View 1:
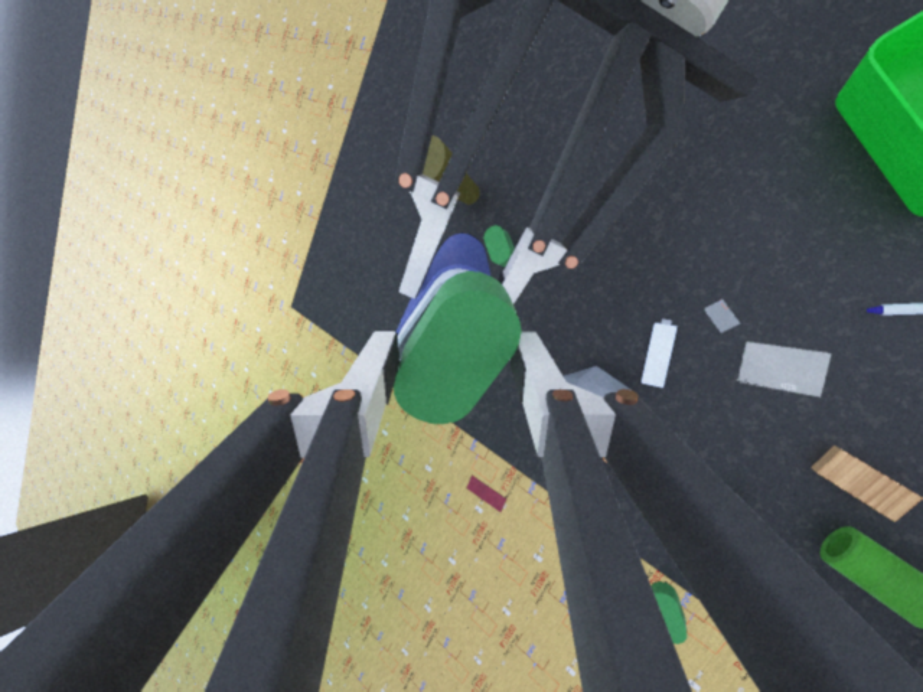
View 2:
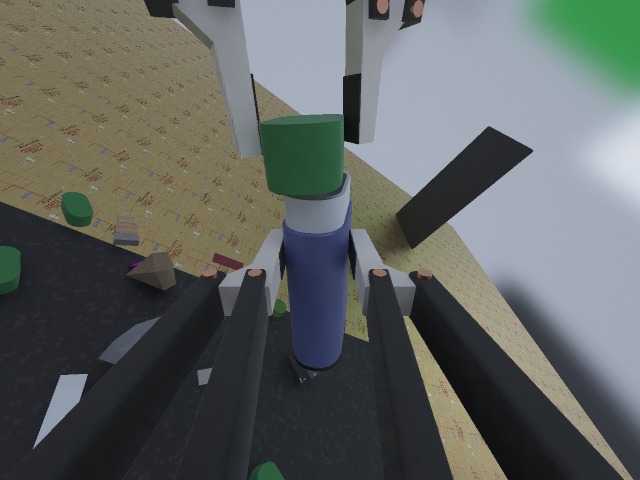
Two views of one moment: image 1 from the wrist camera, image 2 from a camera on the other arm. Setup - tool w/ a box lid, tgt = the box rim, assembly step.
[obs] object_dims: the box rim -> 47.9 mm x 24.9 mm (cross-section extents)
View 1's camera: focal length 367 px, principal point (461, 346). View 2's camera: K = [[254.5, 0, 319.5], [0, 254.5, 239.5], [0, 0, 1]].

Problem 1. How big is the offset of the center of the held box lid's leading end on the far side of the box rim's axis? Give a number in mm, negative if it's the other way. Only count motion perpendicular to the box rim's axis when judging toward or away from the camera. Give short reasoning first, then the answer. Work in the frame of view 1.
View 1: leading end at (455, 334), box rim at (441, 334)
View 2: leading end at (309, 176), box rim at (320, 181)
Let g be the gap along the axis, d the offset away from view 1's camera, and s the offset to the right in view 1
s ≈ 5.3 mm
In view 1 it looks -0.7 mm out along the axis: 0.4 g + 0.91 d - 0.04 s = -0.7
In view 2 it looks 2.3 mm out along the axis: 0.96 g + 0.27 d - 0.08 s = 2.3
Solving: g = 3.4 mm, d = -2.0 mm
Final answer: -2.0
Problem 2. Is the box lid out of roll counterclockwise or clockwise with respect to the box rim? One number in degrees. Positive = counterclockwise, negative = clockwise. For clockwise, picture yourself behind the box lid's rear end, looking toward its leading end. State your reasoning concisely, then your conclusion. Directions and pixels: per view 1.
Across its leading end, its midline runs from (422, 316) to (486, 352)
Matched to the box rim, that would run from (423, 314) to (485, 354)
So it's rolled about 4° counterclockwise
Final answer: 4
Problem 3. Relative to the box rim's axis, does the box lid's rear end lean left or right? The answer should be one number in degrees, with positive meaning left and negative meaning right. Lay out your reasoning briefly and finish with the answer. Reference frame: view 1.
Leading end at (455, 334)
20 mm back along its center line: (454, 360)
If it were straight, that would be at (453, 359)
The difference has a component of 1.6 px right
At about 3.06 px/mm, that's 1.6 / 3.06 = 0.5 mm
Its rear end leans asin(0.5 / 20) = 1° that way, so its leading end points left
Final answer: -1
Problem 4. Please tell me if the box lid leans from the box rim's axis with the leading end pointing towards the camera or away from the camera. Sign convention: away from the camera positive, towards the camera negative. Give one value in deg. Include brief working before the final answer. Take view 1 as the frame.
Leading end at (455, 334)
20 mm back along its center line: (454, 360)
If it were straight, that would be at (453, 359)
The difference has a component of 0.7 px away from the camera
At about 2.71 px/mm, that's 0.7 / 2.71 = 0.3 mm
Its rear end leans asin(0.3 / 20) = 1° that way, so its leading end points towards the camera
Final answer: -1
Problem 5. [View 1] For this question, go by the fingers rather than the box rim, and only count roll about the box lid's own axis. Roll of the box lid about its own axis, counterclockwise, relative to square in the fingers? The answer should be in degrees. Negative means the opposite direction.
-31
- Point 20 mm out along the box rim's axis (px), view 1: (437, 358)
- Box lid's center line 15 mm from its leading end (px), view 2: (307, 138)
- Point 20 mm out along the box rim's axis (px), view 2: (319, 133)
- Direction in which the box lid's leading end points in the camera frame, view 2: [0.04, 0.87, 0.48]
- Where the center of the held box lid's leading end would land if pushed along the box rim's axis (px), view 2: (309, 184)
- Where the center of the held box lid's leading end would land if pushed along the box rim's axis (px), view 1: (455, 331)
